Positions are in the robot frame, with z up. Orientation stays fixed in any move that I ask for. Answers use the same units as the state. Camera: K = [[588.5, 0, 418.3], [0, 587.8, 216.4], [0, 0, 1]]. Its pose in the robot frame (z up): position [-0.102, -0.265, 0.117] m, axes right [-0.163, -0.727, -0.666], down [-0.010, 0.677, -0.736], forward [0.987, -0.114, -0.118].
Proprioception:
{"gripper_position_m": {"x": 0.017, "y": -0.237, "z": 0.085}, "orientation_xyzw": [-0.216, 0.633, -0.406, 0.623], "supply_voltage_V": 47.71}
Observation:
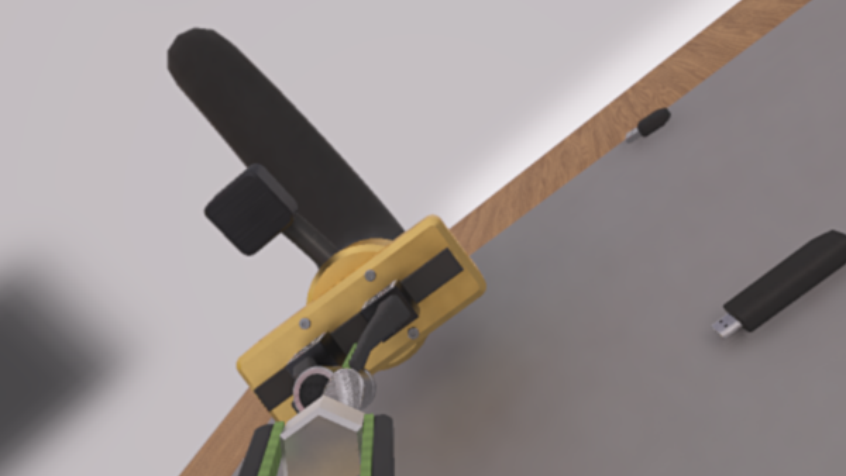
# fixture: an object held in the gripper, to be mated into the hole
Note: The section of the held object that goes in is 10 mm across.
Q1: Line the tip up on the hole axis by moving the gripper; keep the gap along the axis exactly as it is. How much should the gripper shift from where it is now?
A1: {"x": 0.003, "y": 0.008, "z": 0.004}

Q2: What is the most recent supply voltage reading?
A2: 47.71 V

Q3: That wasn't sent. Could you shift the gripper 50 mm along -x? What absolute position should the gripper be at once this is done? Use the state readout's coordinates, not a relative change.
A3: {"x": -0.033, "y": -0.237, "z": 0.085}
